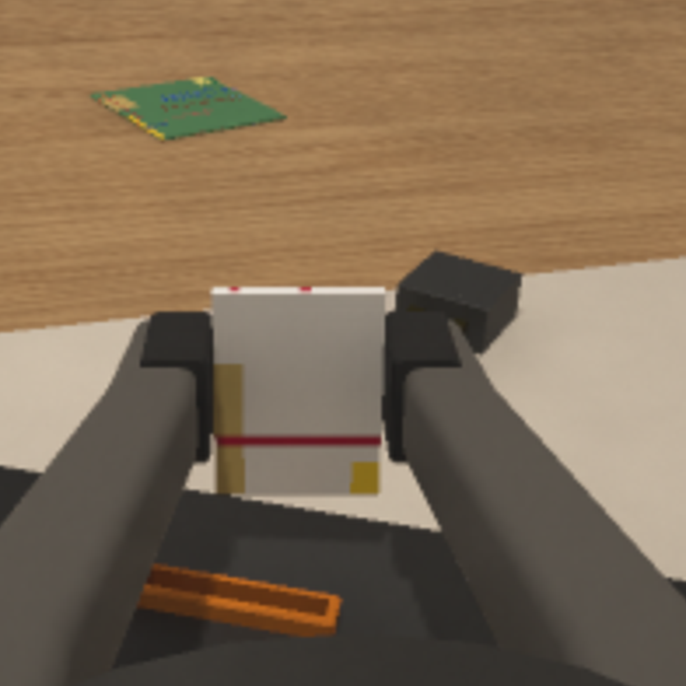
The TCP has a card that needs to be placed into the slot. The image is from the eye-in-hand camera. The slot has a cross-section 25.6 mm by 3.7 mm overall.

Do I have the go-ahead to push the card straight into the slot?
No. Tilt the card's upper end 3 degrees right and 5 degrees towards the camera, pivoting on its bottom. Twist it 12 degrees clockwise, as seen from its upper end. Shift the card 7.6 mm left and 15.7 mm towards the camera. Then guide it straight in.
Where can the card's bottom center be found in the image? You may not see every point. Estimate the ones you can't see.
[296, 491]
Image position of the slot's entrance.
[237, 591]
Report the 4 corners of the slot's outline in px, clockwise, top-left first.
[151, 567], [330, 599], [325, 616], [144, 584]
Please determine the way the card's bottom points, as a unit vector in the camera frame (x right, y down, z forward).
[0.00, 0.94, 0.35]
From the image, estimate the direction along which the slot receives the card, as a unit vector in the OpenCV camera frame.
[-0.05, 0.90, 0.44]
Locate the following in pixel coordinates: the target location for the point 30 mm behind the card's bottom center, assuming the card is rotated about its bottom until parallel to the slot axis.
[310, 311]
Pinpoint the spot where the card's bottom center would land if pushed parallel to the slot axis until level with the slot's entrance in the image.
[294, 526]
